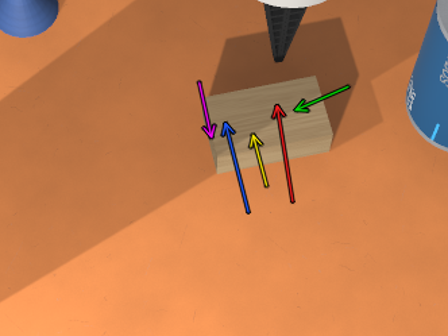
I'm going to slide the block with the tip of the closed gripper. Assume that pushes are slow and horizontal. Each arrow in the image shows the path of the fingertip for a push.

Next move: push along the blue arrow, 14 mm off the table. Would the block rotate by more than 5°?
Yes
